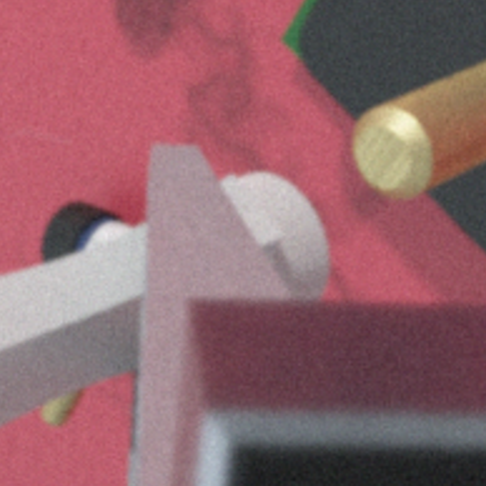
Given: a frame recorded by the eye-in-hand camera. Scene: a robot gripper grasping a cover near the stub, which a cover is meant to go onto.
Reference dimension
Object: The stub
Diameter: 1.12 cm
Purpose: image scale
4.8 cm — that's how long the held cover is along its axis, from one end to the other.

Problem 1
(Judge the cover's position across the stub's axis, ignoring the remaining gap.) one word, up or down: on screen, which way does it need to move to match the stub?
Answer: up

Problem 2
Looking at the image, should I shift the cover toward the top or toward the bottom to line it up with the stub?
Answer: Shift it toward the top of the image.

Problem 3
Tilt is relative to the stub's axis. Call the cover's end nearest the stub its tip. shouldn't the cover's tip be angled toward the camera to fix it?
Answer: no

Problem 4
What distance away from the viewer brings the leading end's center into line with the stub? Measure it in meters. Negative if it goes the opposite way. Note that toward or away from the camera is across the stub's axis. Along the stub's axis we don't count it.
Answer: 0.0009

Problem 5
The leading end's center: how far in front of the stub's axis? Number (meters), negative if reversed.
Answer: 0.0009

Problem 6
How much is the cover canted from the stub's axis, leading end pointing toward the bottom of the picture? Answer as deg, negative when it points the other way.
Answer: 3.0
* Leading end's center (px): (275, 244)
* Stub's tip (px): (383, 157)
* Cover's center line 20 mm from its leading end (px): (131, 301)
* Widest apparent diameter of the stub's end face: 66 px
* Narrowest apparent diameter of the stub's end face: 51 px
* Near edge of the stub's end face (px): (406, 146)
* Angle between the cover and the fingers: 51.9 deg
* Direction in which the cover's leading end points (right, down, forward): [0.74, -0.25, 0.62]
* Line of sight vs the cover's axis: 48.1 deg
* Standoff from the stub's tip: 0.0231 m
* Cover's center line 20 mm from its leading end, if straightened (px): (143, 308)
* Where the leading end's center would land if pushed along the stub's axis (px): (401, 182)
